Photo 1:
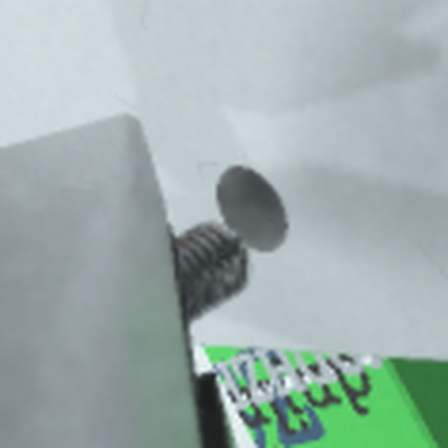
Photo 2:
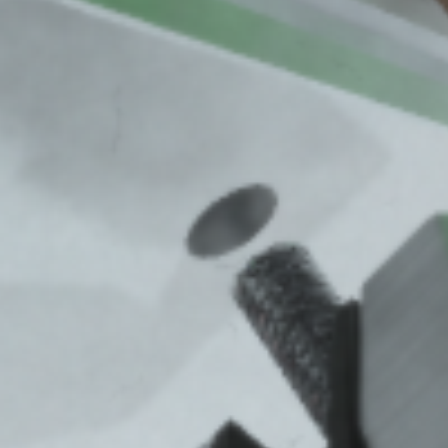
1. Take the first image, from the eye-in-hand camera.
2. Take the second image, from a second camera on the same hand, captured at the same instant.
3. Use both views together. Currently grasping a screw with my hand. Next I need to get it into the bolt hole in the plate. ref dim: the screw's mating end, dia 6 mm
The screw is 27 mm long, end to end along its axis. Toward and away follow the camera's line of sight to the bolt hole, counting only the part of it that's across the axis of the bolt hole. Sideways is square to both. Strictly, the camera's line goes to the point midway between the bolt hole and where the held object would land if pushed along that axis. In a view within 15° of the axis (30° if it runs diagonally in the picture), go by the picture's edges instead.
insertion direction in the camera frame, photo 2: [-0.53, -0.72, 0.45]
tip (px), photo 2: (268, 270)
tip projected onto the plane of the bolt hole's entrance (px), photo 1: (278, 223)
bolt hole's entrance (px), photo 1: (251, 209)
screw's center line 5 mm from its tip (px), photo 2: (306, 327)
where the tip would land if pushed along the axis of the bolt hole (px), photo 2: (222, 205)
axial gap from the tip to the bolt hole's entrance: 6 mm

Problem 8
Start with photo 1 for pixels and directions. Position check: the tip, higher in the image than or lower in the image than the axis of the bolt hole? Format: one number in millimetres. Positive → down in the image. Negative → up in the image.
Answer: 2

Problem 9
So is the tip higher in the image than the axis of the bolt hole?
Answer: no
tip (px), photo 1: (223, 256)

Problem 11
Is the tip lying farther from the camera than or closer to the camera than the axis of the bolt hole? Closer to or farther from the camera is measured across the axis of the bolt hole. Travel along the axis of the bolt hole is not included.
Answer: closer

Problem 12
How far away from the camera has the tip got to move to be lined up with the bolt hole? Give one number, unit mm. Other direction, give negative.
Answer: 2
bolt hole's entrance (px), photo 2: (232, 222)

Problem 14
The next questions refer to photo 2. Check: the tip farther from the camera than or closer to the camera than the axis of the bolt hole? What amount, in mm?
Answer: closer, 3 mm

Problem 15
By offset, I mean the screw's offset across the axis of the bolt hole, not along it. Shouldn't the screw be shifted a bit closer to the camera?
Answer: No
